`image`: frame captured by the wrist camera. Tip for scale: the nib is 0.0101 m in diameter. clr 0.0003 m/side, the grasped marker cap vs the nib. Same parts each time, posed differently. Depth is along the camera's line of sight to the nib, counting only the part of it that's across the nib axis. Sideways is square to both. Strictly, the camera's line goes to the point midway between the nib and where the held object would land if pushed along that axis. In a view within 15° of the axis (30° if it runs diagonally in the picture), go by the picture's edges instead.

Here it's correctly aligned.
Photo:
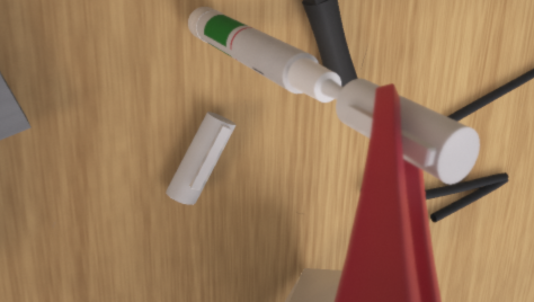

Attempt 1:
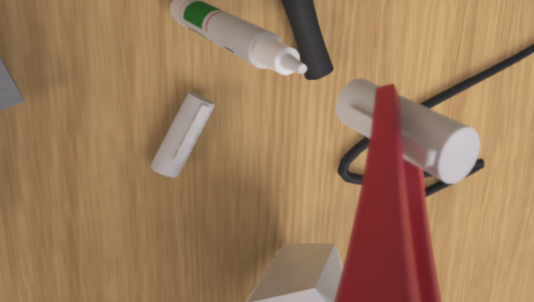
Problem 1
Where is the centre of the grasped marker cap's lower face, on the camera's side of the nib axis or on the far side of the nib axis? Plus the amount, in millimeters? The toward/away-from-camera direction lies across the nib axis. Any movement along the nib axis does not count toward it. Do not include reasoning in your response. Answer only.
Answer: 0.7 mm to the camera's side
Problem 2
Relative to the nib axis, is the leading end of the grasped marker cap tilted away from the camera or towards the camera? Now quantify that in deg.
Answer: 0°
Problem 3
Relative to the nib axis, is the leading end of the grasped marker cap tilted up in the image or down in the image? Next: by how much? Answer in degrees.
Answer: 0°
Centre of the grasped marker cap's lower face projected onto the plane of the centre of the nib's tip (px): (298, 72)
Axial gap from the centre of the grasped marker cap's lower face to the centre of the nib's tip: 29.4 mm
